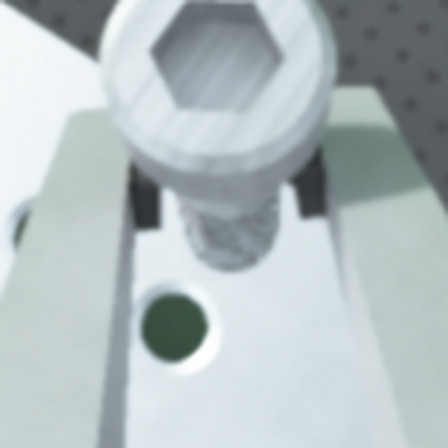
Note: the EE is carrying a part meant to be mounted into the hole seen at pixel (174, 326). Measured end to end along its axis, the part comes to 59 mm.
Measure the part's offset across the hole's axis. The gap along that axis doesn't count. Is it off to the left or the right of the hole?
right
